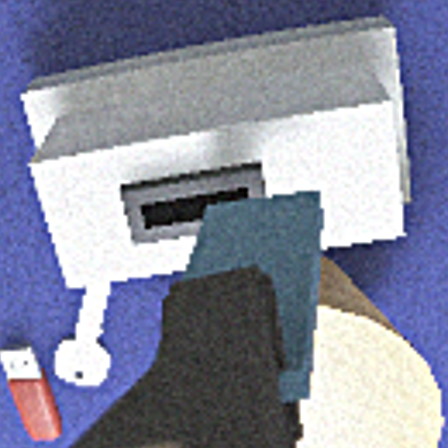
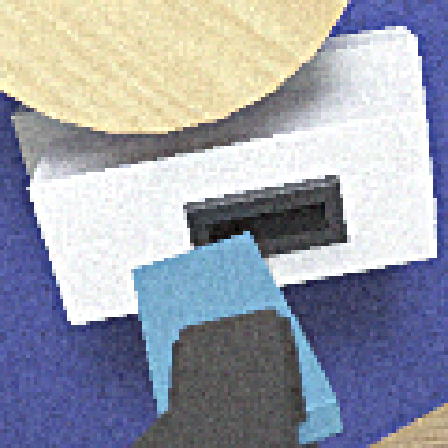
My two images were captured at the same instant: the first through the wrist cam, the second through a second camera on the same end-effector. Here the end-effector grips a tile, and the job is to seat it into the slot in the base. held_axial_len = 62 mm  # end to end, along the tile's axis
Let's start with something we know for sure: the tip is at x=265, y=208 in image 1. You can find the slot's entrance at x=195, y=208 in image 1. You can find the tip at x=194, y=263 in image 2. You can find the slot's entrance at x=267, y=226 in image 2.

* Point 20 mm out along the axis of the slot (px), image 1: x=191, y=249
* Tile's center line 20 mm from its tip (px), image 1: x=256, y=254
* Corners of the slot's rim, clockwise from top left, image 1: x=139, y=204, x=247, y=186, x=251, y=211, x=145, y=229
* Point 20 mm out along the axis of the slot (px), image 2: x=276, y=268
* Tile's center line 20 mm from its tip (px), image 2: x=209, y=307
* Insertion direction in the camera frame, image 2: [-0.03, -0.50, 0.87]
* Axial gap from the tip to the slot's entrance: 9 mm
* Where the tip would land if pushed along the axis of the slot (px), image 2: x=193, y=245
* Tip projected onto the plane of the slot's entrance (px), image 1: x=264, y=192

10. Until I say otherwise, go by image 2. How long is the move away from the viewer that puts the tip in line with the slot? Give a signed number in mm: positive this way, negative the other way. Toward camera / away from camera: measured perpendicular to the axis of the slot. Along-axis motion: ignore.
-2

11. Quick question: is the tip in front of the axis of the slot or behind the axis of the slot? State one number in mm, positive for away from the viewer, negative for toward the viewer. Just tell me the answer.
2

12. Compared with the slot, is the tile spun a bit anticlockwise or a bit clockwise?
anticlockwise

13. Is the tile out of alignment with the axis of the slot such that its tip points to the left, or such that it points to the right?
Left

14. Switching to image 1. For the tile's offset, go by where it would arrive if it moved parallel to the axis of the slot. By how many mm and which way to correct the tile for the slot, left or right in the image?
16 mm left

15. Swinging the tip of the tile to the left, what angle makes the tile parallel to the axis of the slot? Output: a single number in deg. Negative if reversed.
7.8

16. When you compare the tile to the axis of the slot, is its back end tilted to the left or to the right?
Left
